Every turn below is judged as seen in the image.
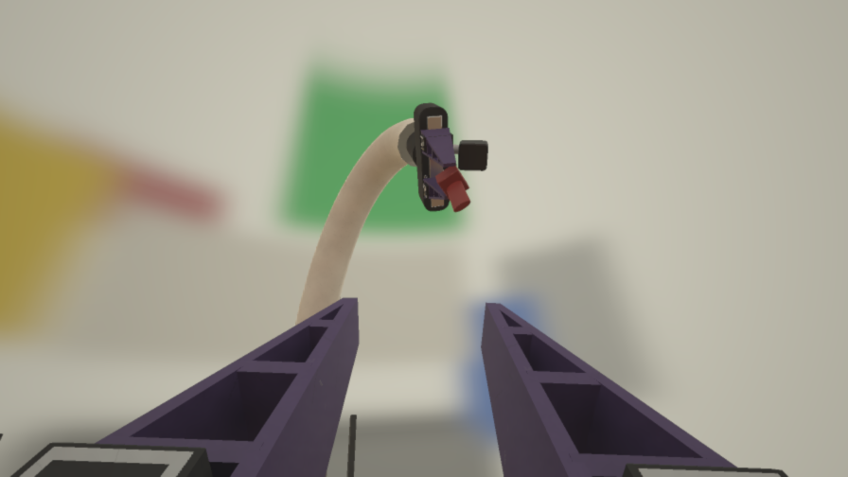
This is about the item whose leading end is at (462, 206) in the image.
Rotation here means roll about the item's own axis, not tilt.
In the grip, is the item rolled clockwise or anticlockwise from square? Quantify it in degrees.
Anticlockwise, 31°
